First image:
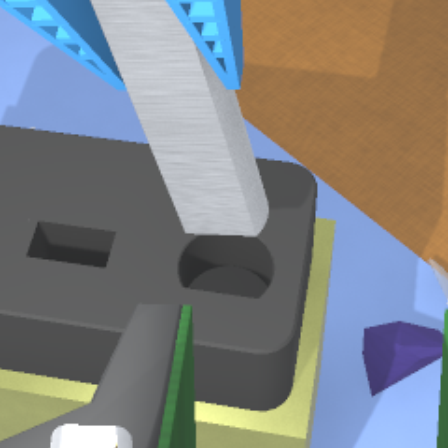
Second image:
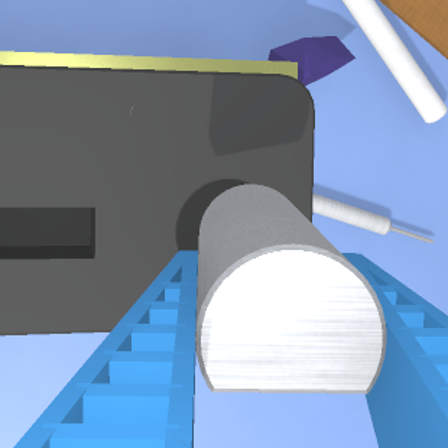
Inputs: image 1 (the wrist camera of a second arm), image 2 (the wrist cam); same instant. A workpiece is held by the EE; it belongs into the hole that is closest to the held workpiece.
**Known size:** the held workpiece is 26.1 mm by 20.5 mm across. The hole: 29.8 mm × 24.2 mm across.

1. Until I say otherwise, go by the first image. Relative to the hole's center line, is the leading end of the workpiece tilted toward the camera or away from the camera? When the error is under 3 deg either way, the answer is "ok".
ok
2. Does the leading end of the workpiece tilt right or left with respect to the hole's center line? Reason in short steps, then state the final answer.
Leading end at (225, 215)
50 mm back along its center line: (187, 105)
If it were straight, that would be at (221, 106)
The difference has a component of 34.2 px left
At about 3.83 px/mm, that's 34.2 / 3.83 = 8.9 mm
Its tail end leans asin(8.9 / 50) = 10° that way, so its leading end points right
Answer: Right
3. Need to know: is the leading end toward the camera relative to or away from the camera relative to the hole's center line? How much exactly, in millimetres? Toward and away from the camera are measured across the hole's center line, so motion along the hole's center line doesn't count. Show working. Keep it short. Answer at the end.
The first image: leading end at (225, 215), hole at (226, 266)
The second image: leading end at (250, 235), hole at (229, 231)
Let g be the gap along the axis, d the offset away from the first image's camera, and s the offset to the right in the first image
s ≈ 0.6 mm
In the first image it looks 15.1 mm out along the axis: 0.53 g + 0.85 d = 15.1
In the second image it looks 5.0 mm out along the axis: 0.25 g - 0.67 d + 0.7 s = 5.0
Solving: g = 24.7 mm, d = 2.4 mm
Answer: Away, 2.4 mm
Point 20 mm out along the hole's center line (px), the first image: (224, 231)
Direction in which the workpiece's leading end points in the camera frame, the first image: [0.22, 0.64, 0.74]
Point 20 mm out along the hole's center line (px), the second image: (245, 242)
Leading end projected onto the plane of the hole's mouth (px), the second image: (229, 223)
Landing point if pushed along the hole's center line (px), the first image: (227, 260)
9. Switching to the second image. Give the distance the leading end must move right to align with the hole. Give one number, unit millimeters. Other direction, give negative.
-0.1
